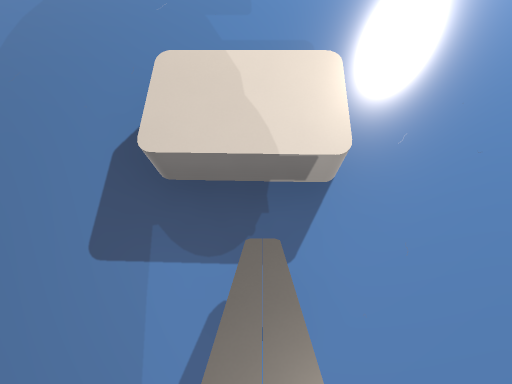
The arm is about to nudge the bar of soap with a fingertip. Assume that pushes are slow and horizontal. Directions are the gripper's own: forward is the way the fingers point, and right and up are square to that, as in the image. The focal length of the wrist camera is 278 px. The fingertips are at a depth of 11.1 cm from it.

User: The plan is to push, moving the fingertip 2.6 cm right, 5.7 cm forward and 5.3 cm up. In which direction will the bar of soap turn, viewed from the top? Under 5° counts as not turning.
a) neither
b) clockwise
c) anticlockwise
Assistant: c
